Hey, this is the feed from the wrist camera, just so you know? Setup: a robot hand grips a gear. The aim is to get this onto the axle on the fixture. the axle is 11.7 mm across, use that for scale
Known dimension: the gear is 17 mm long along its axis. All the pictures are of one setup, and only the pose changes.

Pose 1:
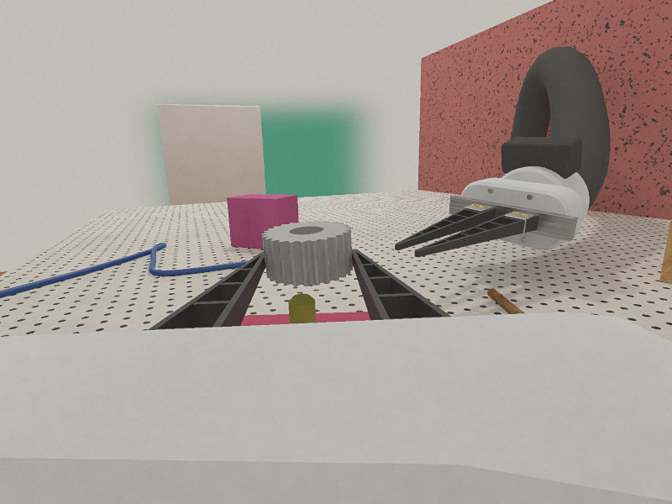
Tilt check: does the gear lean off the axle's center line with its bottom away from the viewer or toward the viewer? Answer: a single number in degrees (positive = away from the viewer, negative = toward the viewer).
+3
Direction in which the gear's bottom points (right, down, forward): [0.06, 0.96, 0.29]

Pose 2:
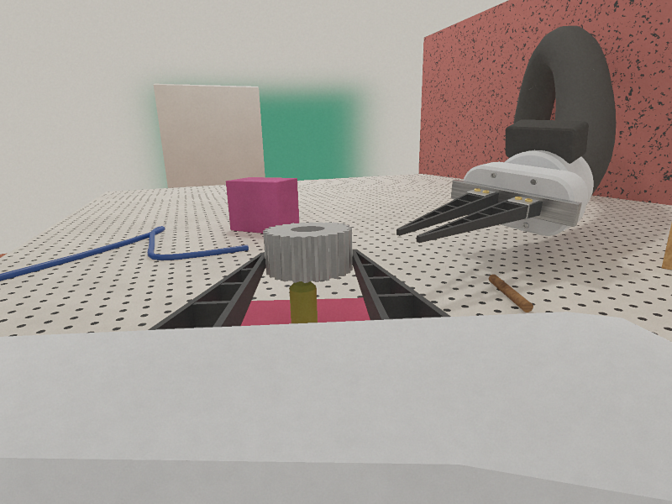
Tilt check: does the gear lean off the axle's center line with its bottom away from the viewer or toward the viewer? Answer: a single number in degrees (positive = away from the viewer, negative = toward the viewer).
-3
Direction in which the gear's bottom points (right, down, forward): [0.03, 0.97, 0.23]

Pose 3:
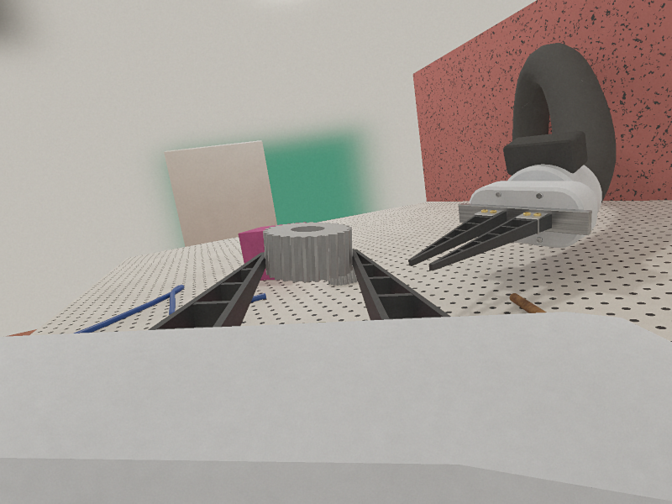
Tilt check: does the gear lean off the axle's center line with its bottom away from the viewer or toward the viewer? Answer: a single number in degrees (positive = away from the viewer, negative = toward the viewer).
+3
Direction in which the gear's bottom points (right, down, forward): [0.03, 0.97, 0.23]

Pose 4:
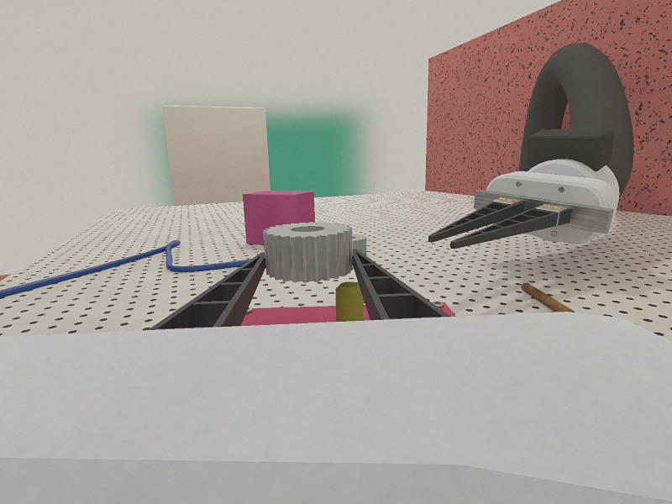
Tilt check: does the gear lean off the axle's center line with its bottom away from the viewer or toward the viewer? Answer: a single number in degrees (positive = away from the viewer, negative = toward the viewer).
0
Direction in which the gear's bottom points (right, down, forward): [0.03, 0.97, 0.23]

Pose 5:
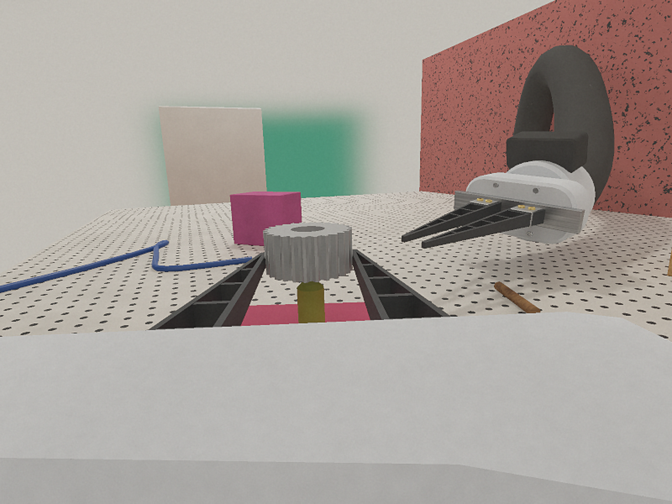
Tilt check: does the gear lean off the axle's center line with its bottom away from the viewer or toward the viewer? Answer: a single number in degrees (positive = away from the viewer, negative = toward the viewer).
0
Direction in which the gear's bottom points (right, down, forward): [0.03, 0.97, 0.23]

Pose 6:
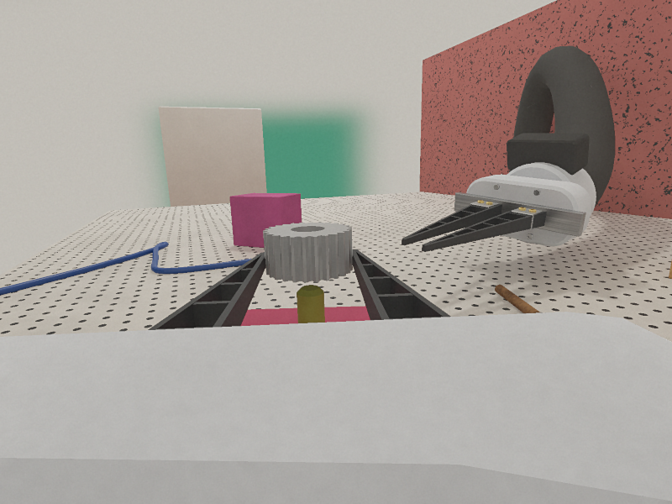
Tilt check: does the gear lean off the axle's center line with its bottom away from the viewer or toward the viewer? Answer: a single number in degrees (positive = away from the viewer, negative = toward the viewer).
0
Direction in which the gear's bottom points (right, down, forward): [0.03, 0.97, 0.23]
